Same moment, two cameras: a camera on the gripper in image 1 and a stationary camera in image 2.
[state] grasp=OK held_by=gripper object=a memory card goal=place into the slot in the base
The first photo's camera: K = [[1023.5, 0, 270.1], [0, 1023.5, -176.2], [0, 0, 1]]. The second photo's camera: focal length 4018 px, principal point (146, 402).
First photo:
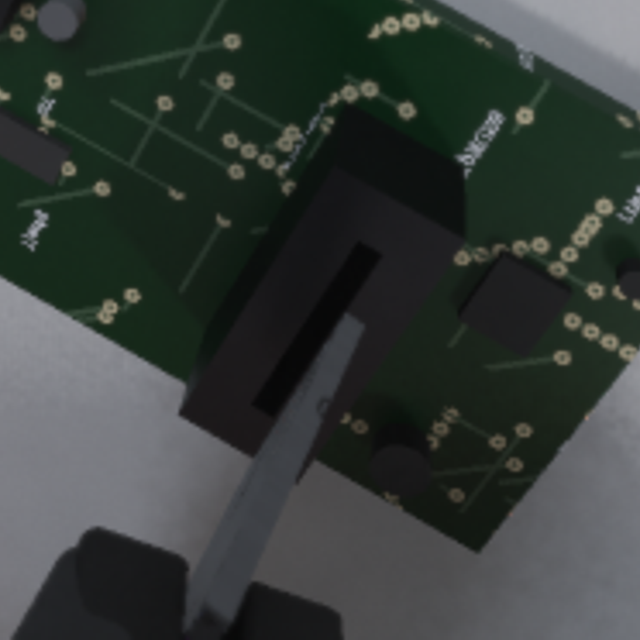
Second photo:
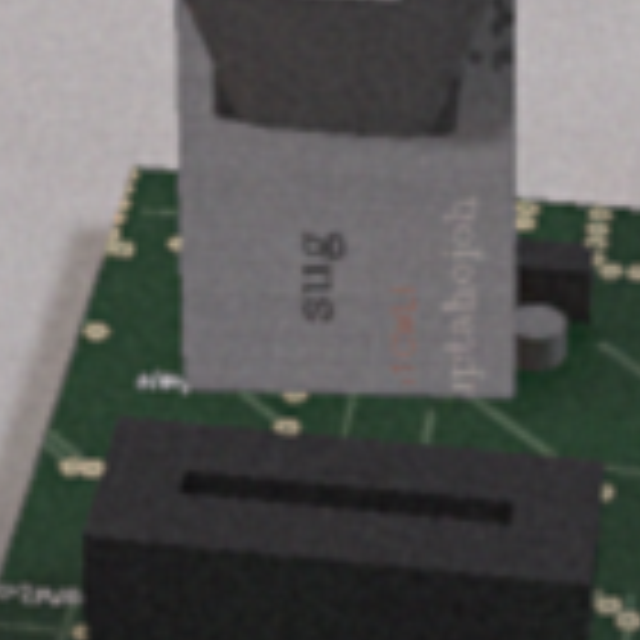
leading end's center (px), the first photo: (302, 402)
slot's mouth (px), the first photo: (314, 332)
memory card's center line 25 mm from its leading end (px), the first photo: (192, 628)
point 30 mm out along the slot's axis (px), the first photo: (268, 596)
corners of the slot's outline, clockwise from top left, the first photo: (358, 240), (383, 254), (274, 418), (250, 404)
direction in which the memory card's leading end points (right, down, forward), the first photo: [0.36, -0.17, 0.92]
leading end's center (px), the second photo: (349, 389)
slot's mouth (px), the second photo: (347, 497)
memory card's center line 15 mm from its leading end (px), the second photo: (347, 196)
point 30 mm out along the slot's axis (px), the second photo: (356, 153)
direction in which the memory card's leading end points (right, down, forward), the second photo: [0.03, 0.92, 0.39]
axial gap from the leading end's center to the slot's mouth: 9.8 mm
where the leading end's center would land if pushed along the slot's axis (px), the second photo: (346, 497)
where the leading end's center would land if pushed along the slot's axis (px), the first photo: (314, 332)
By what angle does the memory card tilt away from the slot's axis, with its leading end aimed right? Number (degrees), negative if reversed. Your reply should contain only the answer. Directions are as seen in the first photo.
12
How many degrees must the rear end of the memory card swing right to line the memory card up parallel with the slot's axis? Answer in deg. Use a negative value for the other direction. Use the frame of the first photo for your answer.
12
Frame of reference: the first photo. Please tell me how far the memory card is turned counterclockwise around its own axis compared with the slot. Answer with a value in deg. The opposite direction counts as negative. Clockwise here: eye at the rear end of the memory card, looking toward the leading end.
2
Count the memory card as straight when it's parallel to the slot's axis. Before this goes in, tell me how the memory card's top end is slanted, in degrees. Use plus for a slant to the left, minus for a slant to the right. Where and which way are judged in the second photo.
+2°
